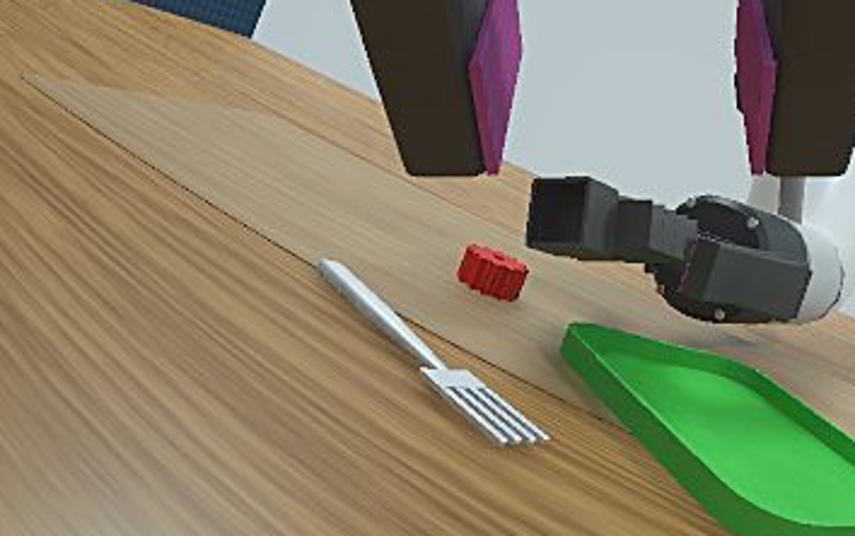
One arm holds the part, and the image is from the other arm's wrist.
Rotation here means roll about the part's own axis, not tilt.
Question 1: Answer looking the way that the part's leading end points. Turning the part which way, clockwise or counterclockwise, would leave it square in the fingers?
counterclockwise
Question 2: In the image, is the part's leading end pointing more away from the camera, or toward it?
toward
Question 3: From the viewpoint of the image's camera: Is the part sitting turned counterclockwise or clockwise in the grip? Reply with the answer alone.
counterclockwise
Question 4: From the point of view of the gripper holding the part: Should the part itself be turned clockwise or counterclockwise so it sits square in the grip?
counterclockwise
